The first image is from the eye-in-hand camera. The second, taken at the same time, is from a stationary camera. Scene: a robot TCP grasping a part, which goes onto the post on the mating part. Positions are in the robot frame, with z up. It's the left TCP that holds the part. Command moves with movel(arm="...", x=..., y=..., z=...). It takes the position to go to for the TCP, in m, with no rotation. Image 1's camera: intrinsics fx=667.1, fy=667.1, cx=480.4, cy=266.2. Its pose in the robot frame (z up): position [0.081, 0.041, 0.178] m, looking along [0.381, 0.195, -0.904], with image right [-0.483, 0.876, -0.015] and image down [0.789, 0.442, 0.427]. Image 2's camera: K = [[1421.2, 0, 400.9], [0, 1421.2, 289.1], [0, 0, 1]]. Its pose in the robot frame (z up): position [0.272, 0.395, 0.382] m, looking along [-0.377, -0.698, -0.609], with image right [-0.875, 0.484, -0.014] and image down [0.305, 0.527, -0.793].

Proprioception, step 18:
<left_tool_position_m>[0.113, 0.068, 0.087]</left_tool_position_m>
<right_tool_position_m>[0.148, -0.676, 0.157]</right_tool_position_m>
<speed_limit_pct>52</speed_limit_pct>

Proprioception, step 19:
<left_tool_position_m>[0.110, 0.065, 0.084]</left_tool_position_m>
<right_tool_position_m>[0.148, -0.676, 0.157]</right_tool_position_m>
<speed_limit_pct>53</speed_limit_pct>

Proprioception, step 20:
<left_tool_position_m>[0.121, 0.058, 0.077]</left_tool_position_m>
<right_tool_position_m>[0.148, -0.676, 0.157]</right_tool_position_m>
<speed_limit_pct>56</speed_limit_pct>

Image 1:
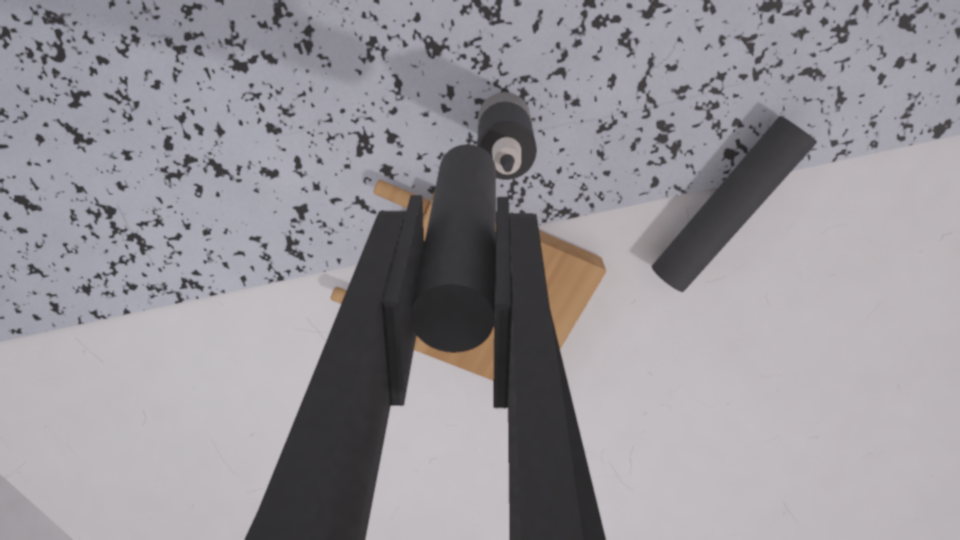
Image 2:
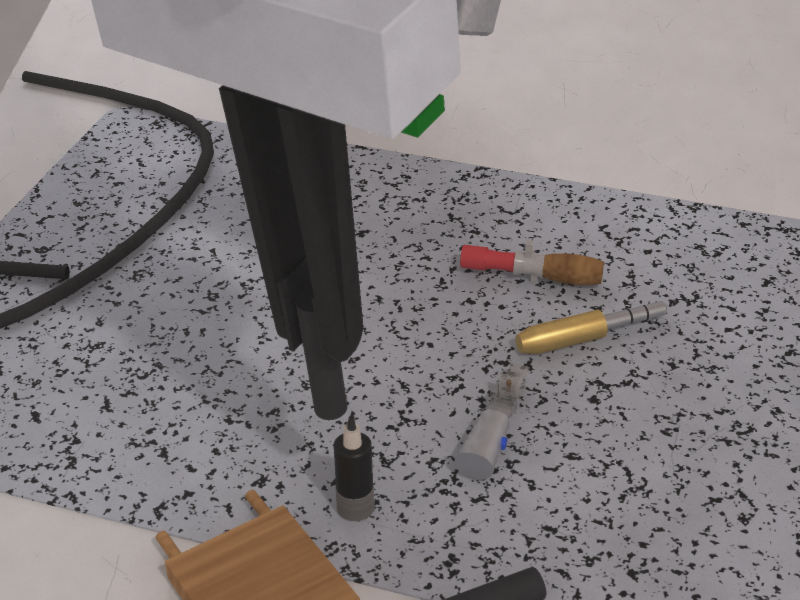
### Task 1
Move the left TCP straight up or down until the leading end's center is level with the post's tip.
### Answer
movel(arm="left", x=0.121, y=0.058, z=0.076)
